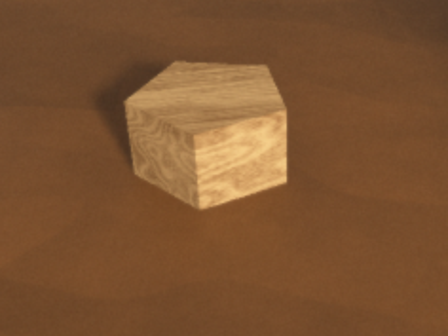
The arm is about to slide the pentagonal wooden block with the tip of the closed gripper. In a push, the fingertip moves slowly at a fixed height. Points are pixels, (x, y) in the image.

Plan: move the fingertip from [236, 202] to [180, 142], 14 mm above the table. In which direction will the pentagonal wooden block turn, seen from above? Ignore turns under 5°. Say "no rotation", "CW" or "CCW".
CW
